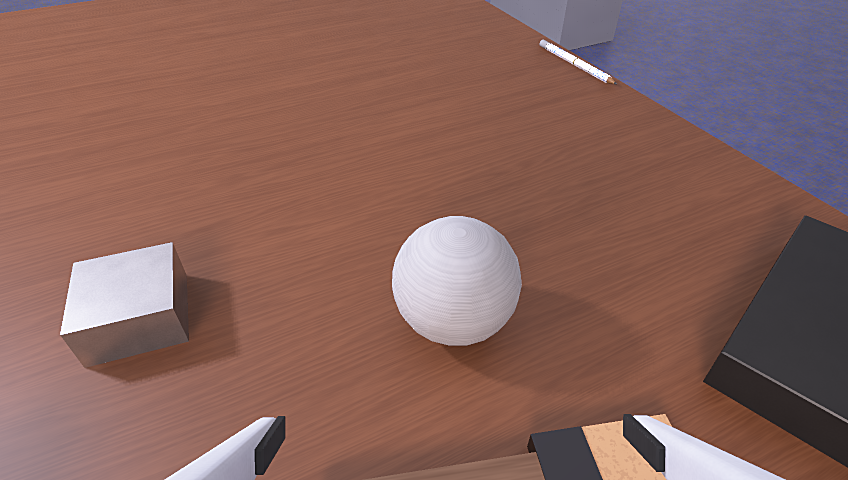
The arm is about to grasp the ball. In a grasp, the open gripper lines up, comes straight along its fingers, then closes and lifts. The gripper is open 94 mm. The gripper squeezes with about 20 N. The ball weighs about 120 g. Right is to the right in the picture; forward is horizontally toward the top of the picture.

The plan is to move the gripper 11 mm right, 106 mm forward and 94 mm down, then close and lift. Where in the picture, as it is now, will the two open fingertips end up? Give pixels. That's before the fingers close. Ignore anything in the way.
(372, 330) and (545, 330)

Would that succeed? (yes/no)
no
